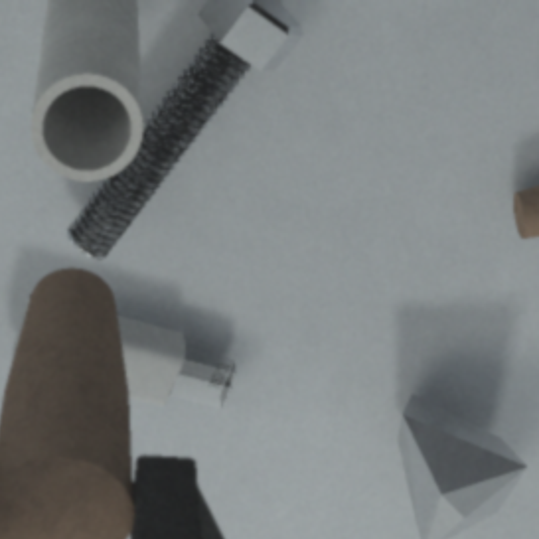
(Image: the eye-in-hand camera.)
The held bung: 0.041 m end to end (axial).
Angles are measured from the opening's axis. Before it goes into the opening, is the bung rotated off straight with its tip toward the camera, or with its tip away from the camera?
It's rotated with its tip toward the camera.

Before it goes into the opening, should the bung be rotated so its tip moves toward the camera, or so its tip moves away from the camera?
It should be rotated so its tip moves away from the camera.

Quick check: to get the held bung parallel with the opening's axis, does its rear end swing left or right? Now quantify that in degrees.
Right, 0.3 degrees

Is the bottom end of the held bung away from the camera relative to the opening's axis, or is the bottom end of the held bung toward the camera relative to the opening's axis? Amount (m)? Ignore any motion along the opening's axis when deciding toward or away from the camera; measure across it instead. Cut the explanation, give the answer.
Toward, 0.0051 m

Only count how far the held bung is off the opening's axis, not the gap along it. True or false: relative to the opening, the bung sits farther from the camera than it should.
False
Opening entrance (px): (86, 129)
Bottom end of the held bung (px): (72, 305)
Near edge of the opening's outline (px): (88, 85)
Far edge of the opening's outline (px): (84, 171)
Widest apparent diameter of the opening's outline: 89 px
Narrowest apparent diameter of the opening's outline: 85 px
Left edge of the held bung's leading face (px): (29, 303)
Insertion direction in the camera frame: [0.04, -0.61, 0.79]
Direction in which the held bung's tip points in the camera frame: [0.05, -0.63, 0.78]
